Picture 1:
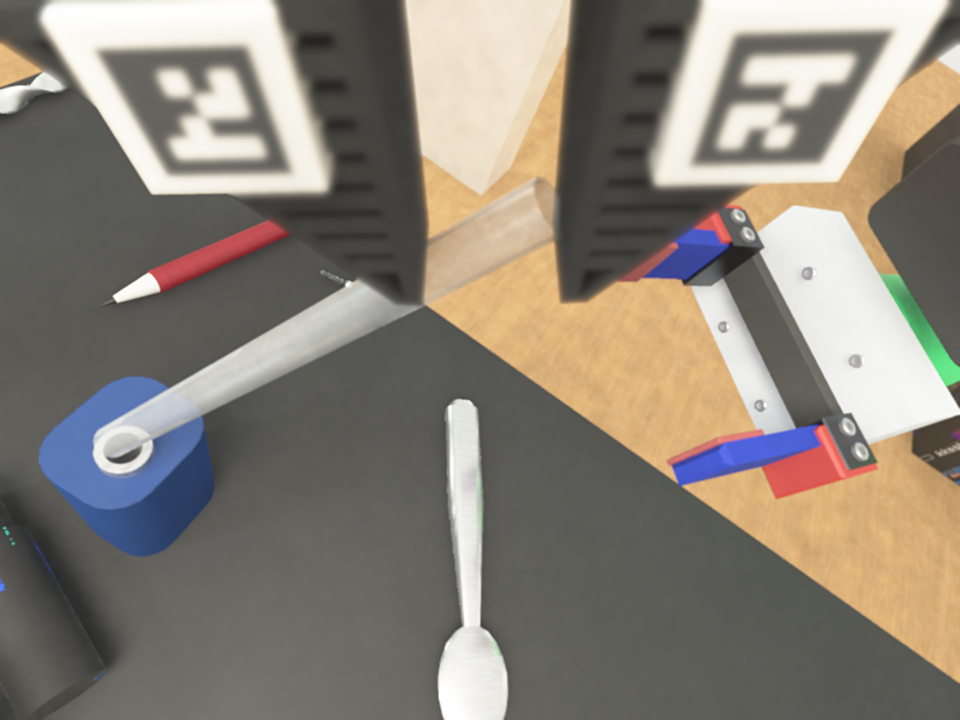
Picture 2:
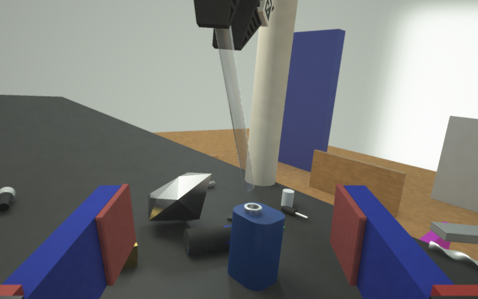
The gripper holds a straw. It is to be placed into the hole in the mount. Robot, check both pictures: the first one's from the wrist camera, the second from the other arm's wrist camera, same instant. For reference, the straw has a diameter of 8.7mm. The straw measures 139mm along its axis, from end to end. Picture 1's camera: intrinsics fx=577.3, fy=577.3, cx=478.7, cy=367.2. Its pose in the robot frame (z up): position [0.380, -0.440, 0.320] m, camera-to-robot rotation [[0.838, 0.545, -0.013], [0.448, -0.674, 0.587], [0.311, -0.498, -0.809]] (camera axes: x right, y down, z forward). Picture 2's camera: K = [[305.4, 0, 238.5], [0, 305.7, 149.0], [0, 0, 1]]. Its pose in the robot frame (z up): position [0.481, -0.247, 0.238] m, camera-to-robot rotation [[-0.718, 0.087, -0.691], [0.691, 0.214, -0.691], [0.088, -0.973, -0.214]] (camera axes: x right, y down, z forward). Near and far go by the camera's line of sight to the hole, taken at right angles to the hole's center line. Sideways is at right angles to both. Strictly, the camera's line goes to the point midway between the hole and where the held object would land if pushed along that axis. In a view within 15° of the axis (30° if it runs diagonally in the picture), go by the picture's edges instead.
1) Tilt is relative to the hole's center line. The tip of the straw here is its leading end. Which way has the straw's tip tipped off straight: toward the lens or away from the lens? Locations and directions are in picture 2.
Away from the lens, by 32°.
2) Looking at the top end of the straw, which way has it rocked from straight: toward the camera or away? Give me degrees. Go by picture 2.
Toward the camera, 32°
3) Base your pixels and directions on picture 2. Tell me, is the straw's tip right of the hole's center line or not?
no
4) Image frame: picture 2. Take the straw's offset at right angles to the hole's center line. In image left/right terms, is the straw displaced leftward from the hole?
Yes
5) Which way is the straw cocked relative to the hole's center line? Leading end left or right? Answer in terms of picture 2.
right
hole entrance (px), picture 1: (123, 448)
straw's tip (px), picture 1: (111, 441)
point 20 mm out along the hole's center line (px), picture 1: (108, 419)
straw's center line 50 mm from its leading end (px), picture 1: (209, 389)
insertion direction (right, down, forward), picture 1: [-0.31, 0.50, 0.81]
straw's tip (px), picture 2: (249, 187)
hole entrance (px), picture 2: (253, 206)
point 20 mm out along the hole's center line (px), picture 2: (255, 183)
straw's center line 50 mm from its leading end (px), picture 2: (241, 141)
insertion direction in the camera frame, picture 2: [-0.09, 0.97, 0.21]
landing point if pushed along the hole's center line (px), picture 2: (247, 205)
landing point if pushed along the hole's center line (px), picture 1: (123, 463)
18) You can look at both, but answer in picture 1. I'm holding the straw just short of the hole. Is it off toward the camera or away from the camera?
It's off toward the camera.
